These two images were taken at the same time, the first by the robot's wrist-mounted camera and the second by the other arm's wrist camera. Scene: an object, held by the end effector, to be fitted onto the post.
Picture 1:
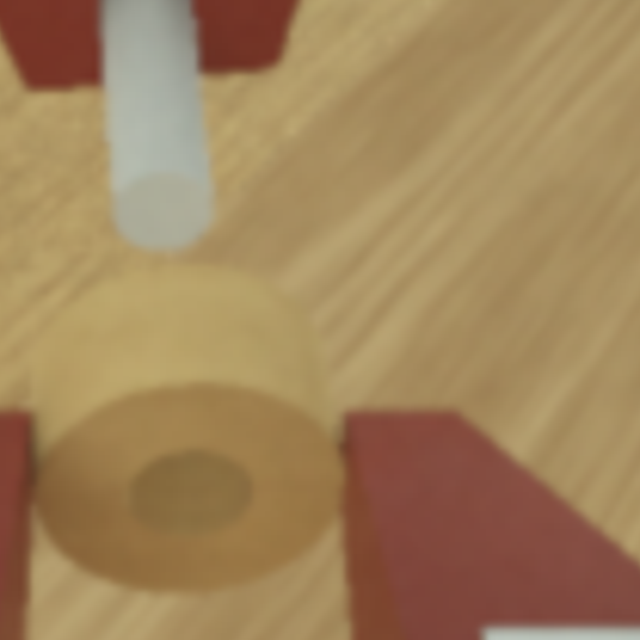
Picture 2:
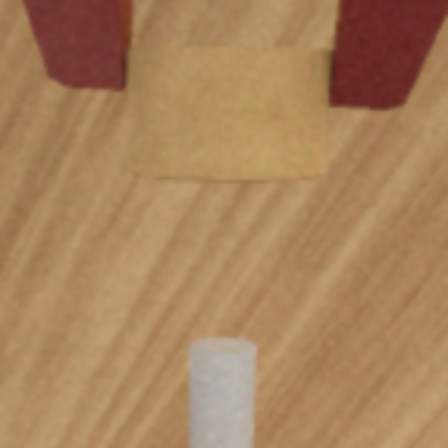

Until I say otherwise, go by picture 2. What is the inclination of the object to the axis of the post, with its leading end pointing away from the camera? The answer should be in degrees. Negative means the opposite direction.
0
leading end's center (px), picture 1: (178, 373)
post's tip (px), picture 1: (163, 211)
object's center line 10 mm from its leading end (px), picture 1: (188, 482)
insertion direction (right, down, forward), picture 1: [-0.05, -0.76, 0.65]
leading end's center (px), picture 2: (226, 174)
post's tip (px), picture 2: (223, 345)
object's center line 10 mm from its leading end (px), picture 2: (228, 61)
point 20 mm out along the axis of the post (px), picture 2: (227, 143)
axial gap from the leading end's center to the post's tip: 17.2 mm
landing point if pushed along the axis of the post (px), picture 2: (222, 345)
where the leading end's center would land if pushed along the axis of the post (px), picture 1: (164, 209)
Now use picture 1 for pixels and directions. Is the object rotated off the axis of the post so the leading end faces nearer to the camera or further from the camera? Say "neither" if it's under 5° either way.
neither
